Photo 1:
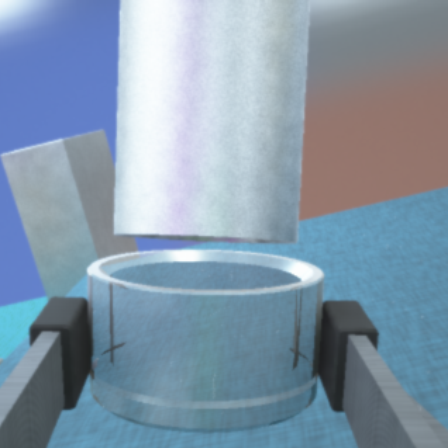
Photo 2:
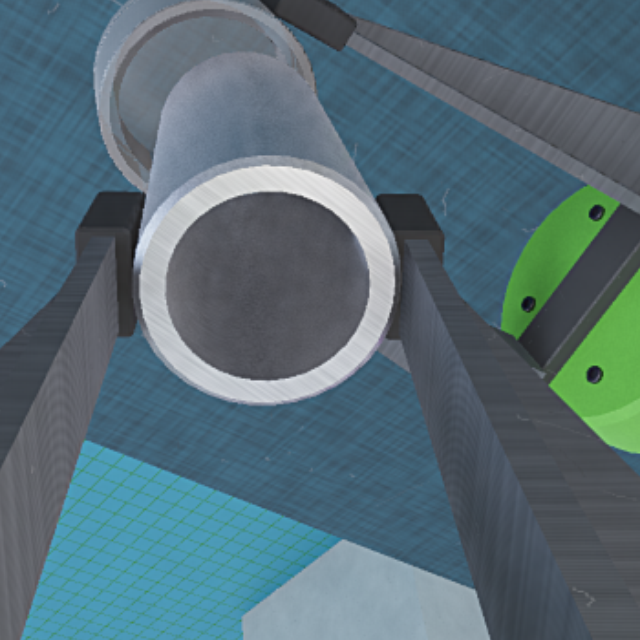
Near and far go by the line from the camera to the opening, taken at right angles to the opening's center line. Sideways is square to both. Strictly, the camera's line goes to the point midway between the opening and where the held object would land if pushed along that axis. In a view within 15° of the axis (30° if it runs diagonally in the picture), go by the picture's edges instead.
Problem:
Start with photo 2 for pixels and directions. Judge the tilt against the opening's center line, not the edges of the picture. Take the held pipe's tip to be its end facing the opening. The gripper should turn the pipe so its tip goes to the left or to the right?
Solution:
So the tip goes to the left.
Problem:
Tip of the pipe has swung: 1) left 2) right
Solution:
2
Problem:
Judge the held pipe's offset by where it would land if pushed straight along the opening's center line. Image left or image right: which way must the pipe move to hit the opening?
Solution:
Image left
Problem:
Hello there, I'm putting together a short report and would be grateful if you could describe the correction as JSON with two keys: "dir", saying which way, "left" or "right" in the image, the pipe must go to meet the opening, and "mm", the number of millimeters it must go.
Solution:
{"dir": "left", "mm": 3.6}
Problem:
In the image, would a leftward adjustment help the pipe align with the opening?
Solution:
Yes
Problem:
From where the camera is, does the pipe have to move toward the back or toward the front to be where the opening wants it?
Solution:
front
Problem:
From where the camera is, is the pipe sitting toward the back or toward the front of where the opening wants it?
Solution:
back
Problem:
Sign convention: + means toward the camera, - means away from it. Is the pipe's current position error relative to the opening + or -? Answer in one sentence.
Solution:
The error is -.
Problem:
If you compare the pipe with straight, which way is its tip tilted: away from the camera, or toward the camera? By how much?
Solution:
Away from the camera, 9 degrees
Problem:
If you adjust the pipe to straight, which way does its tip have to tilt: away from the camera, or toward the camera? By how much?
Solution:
Toward the camera, 9 degrees
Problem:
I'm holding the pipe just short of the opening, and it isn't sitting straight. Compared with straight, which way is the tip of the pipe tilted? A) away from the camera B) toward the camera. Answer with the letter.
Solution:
A
